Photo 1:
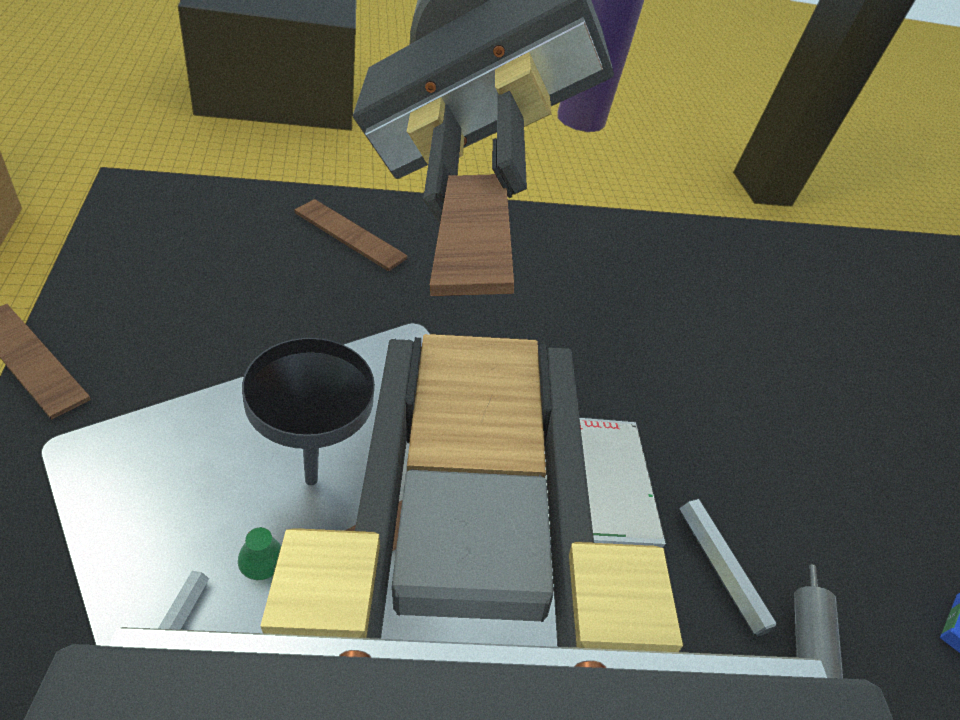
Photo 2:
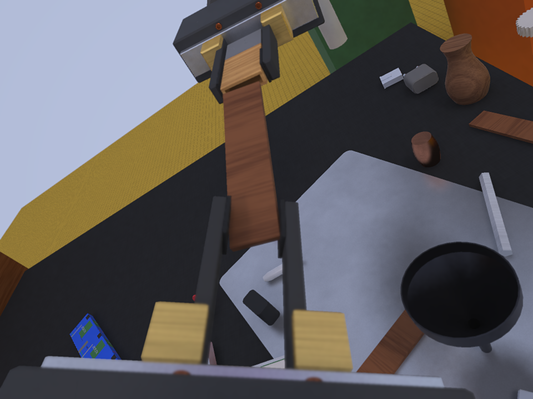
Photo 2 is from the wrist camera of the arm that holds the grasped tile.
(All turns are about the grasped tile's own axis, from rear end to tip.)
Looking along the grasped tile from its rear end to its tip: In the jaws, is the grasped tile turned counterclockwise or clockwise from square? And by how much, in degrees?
24 degrees counterclockwise

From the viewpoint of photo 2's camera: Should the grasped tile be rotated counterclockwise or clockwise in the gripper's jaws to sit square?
clockwise

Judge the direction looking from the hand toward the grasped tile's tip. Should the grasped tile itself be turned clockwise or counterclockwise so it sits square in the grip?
clockwise

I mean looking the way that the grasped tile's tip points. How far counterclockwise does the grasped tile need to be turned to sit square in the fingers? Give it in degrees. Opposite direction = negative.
-24
